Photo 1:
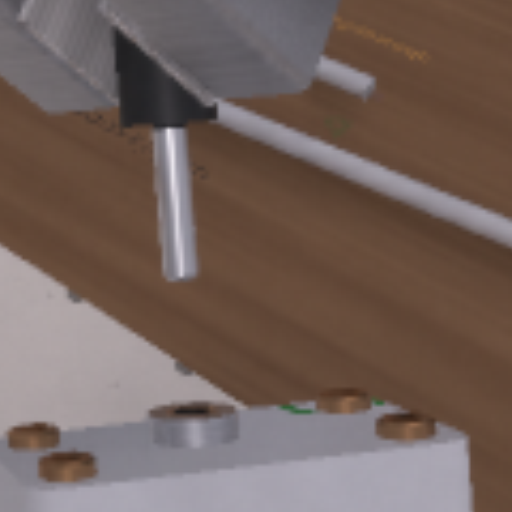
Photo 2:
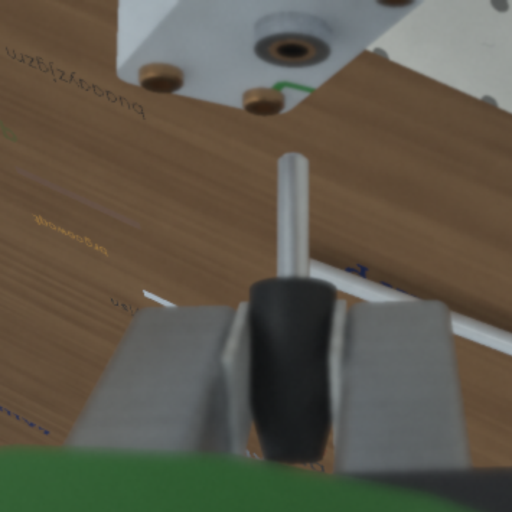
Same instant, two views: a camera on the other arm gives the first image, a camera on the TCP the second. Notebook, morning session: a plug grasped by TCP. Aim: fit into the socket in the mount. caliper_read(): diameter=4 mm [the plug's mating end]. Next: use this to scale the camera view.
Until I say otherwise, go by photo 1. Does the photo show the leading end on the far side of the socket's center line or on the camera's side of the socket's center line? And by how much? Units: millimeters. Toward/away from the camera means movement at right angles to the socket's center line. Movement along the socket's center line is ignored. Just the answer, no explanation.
0.0 mm

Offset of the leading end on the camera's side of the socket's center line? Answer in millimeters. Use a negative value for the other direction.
0.0

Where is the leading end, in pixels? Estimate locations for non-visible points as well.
[181, 279]

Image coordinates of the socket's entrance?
[192, 411]

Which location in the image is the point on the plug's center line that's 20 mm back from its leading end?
[167, 105]

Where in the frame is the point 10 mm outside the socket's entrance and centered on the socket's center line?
[185, 324]

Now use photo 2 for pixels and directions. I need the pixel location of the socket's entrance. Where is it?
[292, 50]

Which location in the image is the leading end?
[293, 157]

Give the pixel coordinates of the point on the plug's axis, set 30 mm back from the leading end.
[293, 381]

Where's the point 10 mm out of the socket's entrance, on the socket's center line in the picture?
[292, 120]

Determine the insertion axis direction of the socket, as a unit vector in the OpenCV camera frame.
[-0.05, -0.97, 0.24]

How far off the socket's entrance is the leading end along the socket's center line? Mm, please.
15.2 mm

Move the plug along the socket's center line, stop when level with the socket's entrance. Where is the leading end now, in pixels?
[292, 50]

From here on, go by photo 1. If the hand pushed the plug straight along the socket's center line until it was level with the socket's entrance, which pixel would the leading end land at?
[192, 411]
